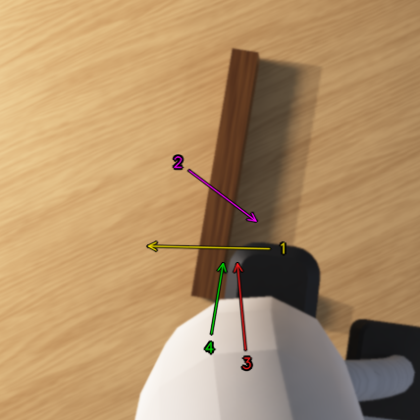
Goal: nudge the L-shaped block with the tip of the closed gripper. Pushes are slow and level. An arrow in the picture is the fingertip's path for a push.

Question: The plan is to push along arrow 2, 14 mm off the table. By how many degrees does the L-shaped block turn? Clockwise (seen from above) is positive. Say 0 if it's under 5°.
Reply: 0
